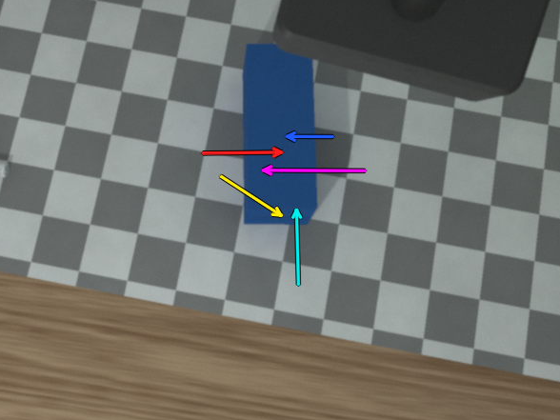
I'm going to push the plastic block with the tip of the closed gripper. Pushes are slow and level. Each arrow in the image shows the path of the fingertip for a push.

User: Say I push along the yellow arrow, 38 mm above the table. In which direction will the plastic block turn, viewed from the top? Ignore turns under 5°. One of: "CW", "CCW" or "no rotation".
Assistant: CCW
